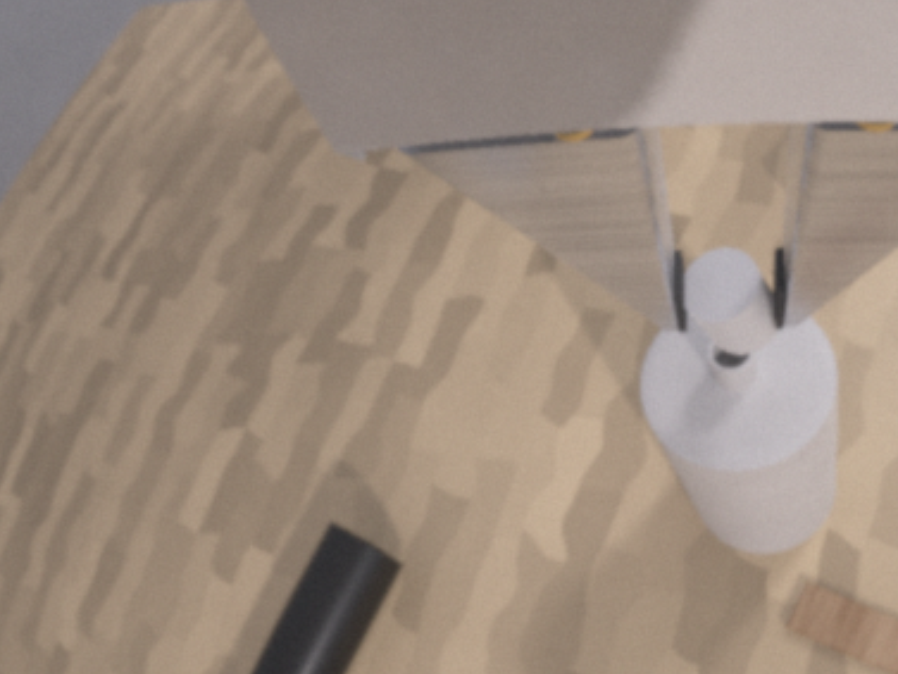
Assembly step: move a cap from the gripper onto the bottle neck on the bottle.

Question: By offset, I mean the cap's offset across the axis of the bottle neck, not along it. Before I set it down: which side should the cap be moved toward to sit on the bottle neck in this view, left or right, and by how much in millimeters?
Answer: Left, 4.3 millimeters

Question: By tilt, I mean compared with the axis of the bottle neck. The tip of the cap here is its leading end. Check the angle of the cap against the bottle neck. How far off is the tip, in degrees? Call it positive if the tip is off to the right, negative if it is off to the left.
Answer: +12°
